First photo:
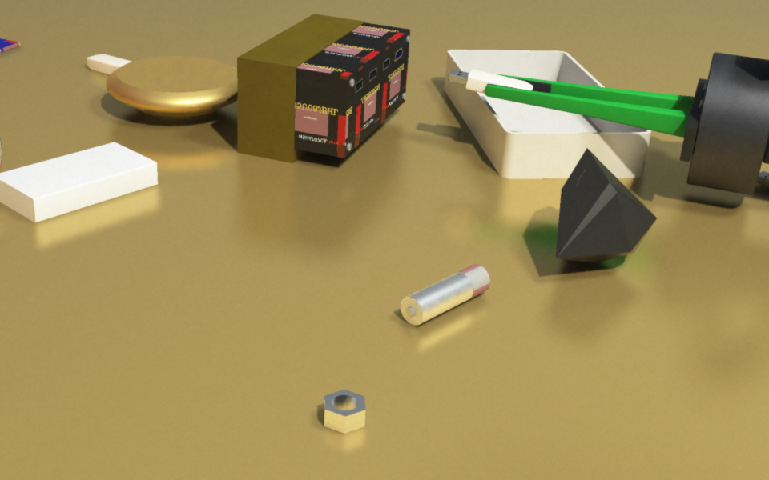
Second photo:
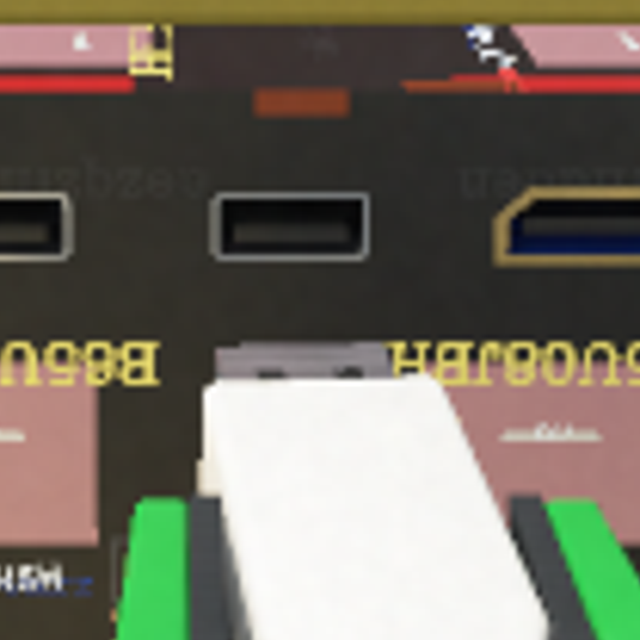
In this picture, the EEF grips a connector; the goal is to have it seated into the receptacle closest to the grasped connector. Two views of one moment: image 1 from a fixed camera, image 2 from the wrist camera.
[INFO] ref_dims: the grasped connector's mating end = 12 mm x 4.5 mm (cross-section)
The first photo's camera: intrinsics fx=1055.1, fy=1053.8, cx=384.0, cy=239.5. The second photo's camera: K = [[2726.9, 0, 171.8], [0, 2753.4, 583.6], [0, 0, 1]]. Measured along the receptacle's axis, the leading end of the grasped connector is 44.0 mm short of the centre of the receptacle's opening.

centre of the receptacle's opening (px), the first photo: (386, 64)
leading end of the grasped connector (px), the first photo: (450, 74)
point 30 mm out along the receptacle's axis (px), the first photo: (430, 71)
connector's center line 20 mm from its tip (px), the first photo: (480, 81)
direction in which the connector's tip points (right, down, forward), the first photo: [-0.96, -0.25, 0.15]
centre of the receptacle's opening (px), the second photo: (290, 226)
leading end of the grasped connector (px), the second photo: (298, 373)
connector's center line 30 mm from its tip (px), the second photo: (360, 561)
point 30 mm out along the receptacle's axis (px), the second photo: (307, 320)
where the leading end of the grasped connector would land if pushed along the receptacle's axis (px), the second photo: (276, 226)
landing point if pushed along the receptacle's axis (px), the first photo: (385, 64)
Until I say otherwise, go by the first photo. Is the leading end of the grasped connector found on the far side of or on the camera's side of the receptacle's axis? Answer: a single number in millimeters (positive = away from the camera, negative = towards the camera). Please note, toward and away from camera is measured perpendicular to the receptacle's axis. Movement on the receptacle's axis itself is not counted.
-1.2
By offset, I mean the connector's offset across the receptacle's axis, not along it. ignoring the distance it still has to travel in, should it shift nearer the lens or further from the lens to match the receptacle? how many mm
further from the lens, 1.2 mm
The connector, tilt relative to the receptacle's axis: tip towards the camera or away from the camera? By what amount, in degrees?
towards, 6°
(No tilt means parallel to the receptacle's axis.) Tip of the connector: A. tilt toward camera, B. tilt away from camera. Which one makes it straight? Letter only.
B
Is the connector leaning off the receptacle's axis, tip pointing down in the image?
no
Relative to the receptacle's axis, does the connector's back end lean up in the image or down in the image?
down
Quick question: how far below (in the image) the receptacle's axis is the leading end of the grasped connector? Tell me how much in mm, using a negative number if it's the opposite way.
+0.3
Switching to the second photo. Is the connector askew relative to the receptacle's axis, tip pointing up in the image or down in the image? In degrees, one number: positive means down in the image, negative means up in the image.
-6
